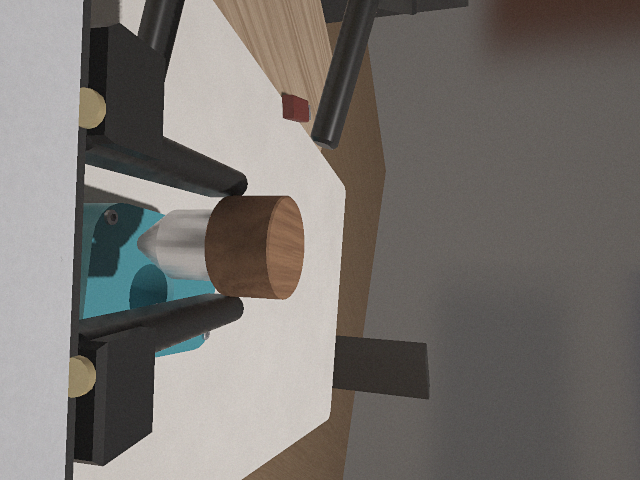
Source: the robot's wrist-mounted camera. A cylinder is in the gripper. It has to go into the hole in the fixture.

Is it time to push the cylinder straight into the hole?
No. Shift the cylinder 0.0154 m down in the image and 0.0216 m away from the camera. Then guide it straight in.
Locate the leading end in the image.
(142,243)
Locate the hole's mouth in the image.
(153,294)
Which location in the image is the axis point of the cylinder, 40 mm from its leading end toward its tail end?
(273,247)
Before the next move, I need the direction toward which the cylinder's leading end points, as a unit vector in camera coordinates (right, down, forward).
[-0.96, -0.02, 0.28]
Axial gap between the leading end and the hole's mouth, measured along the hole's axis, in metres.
0.0111 m
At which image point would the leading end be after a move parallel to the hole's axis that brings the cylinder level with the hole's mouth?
(110,242)
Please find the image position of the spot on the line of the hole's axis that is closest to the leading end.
(182,296)
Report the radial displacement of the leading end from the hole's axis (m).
0.0265 m
